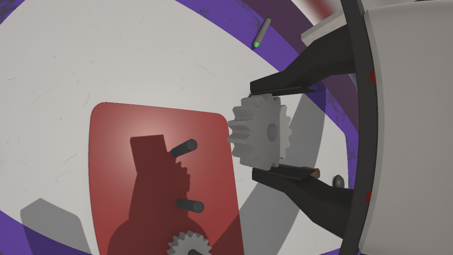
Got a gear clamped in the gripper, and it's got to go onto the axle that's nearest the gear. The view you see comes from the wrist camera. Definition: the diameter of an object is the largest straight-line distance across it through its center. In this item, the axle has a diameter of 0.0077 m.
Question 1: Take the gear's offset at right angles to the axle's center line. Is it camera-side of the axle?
No.
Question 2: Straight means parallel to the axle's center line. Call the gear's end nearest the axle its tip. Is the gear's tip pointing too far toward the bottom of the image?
No
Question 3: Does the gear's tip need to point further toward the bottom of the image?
Yes
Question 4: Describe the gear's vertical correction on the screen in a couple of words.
Move it up
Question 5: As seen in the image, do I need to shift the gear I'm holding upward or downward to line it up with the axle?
upward
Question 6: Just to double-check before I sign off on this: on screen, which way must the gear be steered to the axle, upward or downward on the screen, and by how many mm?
Upward, 6.3 mm
